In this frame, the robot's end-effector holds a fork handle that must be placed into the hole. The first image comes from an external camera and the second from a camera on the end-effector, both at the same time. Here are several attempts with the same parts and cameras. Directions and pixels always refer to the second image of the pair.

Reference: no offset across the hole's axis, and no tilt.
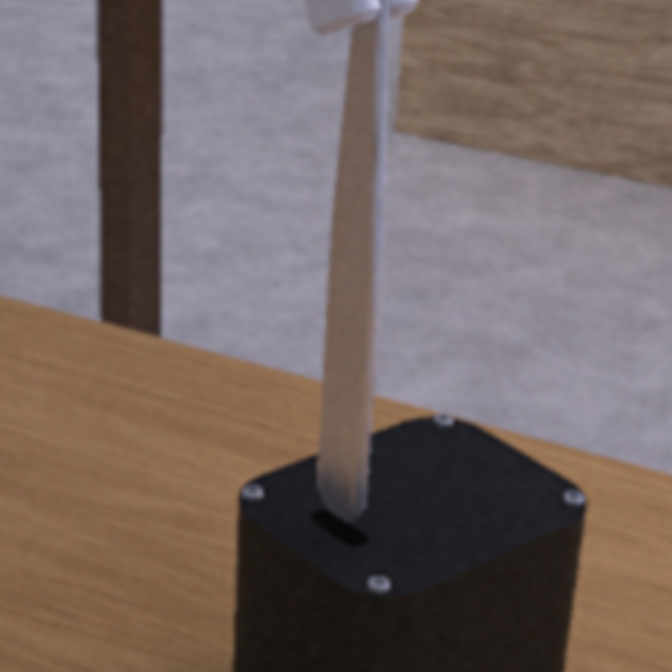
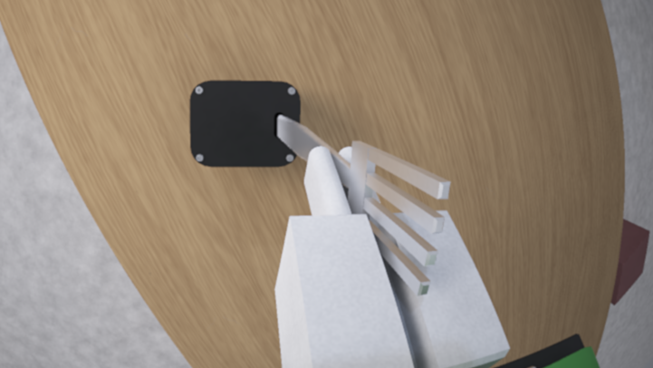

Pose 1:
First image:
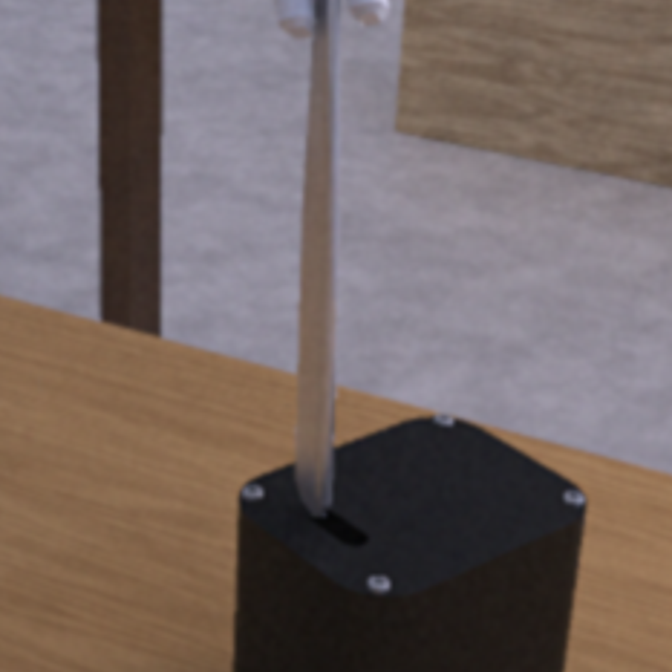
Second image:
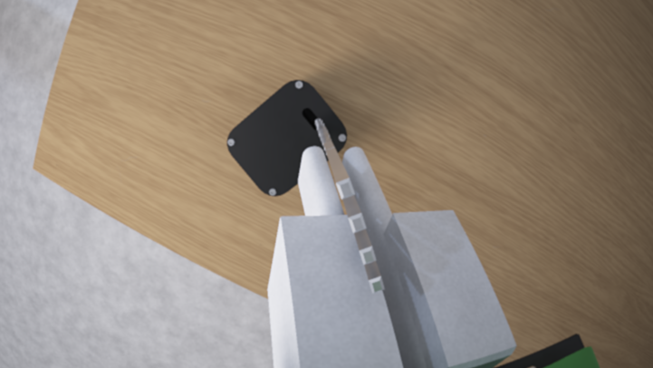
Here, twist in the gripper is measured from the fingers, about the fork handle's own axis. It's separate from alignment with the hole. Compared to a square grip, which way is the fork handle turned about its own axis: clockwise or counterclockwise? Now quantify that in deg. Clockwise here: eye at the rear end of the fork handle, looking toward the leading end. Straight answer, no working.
24.0° counterclockwise

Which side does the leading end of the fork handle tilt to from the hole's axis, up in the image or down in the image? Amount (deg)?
1.0° down

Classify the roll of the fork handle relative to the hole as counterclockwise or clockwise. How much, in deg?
17.3° clockwise

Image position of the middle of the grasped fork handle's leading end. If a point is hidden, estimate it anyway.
(321, 128)

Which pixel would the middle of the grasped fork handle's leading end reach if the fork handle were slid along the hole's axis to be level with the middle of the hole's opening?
(321, 128)

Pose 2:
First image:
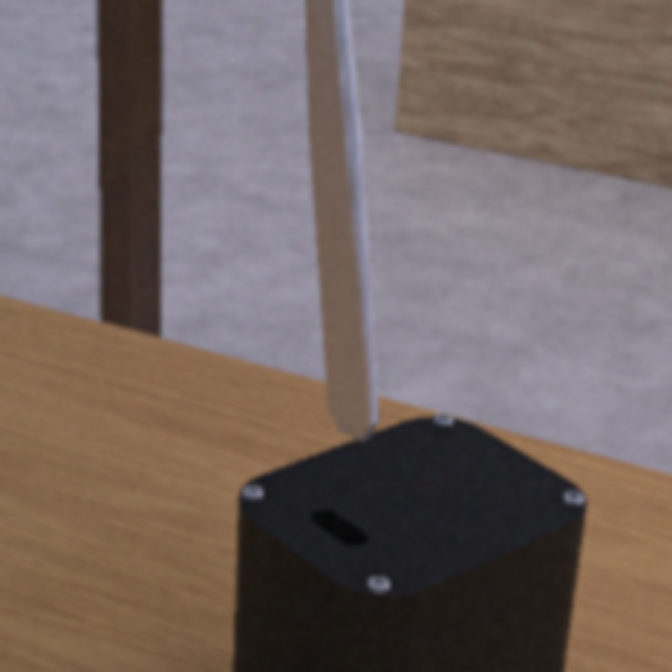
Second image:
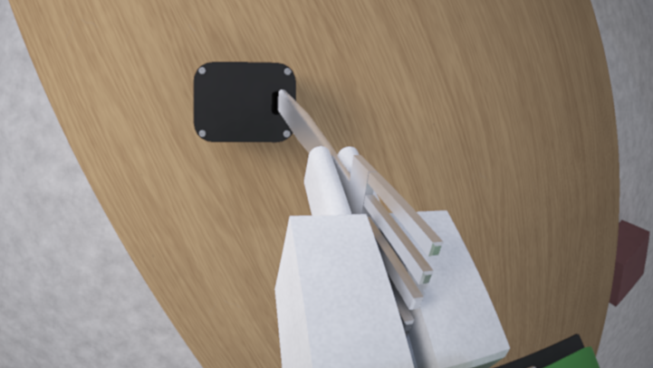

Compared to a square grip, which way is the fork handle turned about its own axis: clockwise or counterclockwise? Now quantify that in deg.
0.0°

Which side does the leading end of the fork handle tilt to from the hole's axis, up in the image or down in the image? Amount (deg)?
10.2° up

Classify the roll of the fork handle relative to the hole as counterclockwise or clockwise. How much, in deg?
0.0°

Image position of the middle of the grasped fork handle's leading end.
(280, 99)

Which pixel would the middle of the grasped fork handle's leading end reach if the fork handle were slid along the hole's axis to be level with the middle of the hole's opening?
(275, 99)

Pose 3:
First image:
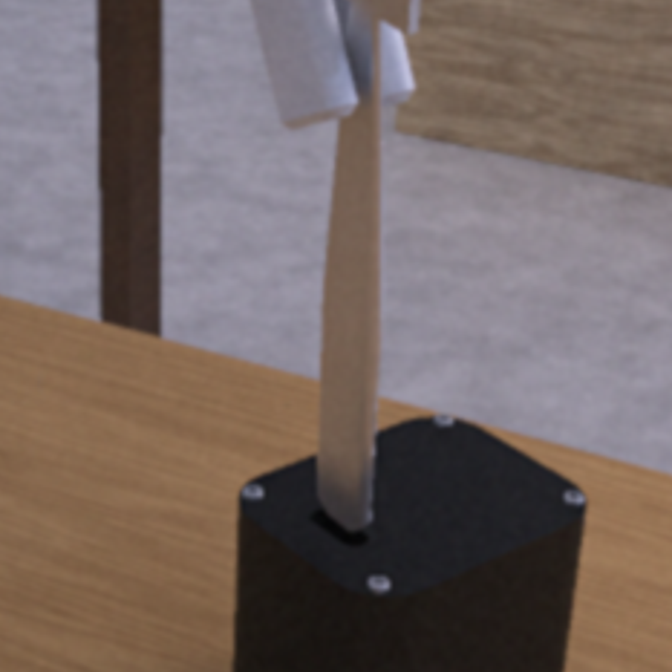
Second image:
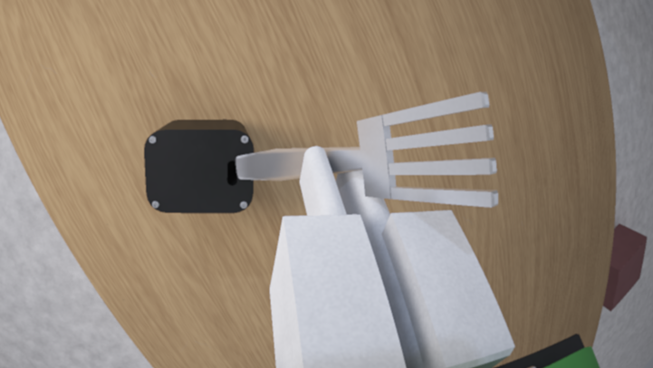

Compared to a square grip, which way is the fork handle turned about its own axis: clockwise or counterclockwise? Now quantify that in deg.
6.9° counterclockwise

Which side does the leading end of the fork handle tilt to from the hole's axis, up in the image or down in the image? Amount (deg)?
13.6° down

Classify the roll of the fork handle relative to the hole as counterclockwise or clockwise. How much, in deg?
5.3° counterclockwise

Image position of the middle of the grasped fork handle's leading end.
(238, 167)

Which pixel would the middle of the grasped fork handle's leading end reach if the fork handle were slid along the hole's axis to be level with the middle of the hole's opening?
(238, 165)

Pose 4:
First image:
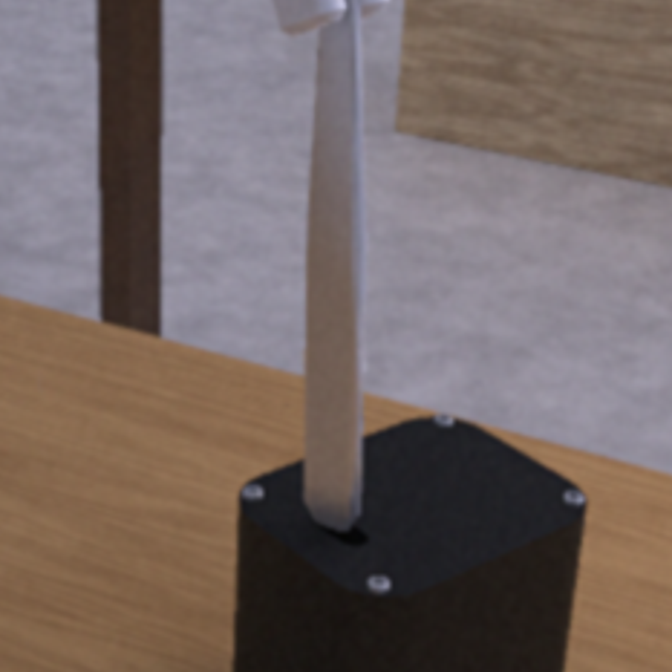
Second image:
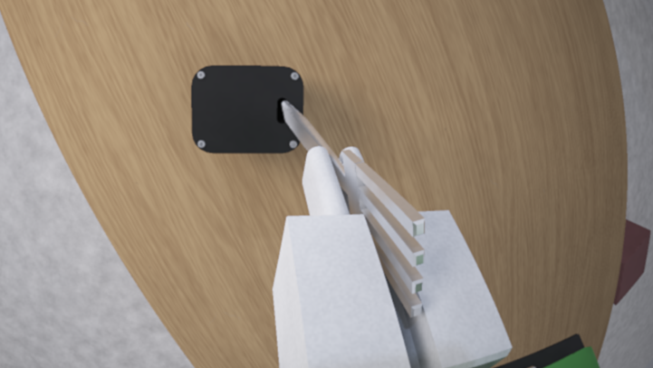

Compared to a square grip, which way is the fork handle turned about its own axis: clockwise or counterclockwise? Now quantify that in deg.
14.3° counterclockwise

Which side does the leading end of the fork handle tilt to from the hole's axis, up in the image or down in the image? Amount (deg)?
5.3° up

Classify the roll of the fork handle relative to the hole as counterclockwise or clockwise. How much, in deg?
14.2° counterclockwise

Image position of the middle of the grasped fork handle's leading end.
(286, 111)

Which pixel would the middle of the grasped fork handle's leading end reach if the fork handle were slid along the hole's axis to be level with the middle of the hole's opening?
(285, 110)
